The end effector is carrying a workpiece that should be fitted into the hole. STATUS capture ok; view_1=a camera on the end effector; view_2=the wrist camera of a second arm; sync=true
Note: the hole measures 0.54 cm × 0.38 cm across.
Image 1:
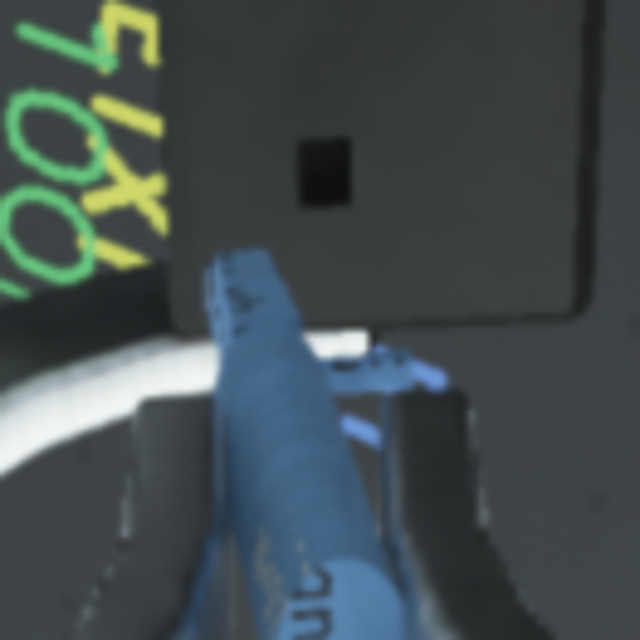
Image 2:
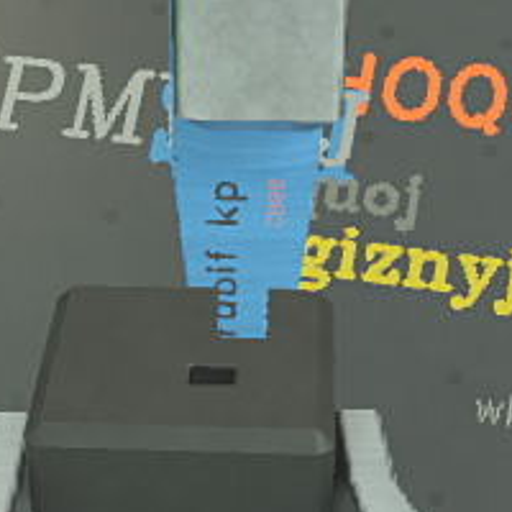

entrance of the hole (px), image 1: (326, 174)
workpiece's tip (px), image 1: (232, 290)
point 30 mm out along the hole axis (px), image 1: (358, 360)
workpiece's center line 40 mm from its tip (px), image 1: (318, 583)
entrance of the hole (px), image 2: (211, 374)
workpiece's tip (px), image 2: (242, 329)
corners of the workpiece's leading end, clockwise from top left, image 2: (219, 321), (267, 322), (266, 338), (217, 337)
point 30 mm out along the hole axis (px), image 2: (209, 129)
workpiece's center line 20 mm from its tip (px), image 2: (245, 148)
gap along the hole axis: 10.9 mm
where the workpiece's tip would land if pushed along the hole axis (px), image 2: (242, 413)
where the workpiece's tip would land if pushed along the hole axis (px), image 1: (226, 226)
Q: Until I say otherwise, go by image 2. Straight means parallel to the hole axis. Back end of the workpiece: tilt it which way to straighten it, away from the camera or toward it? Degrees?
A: Toward the camera, 4.9°
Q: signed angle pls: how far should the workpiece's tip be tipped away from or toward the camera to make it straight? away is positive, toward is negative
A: +4.9°
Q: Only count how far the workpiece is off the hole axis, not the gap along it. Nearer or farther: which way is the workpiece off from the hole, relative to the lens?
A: Nearer
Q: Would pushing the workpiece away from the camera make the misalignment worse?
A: No
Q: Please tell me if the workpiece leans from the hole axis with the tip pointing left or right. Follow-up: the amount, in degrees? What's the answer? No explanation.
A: left, 0.4 degrees
